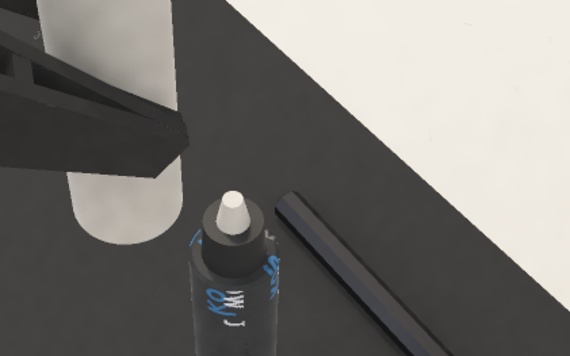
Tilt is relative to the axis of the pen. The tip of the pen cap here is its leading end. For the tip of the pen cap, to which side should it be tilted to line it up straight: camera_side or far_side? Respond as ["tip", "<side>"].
["tip", "far_side"]
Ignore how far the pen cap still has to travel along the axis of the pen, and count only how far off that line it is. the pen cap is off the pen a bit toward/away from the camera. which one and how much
toward, 7.5 mm
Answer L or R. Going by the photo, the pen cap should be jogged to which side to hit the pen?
R
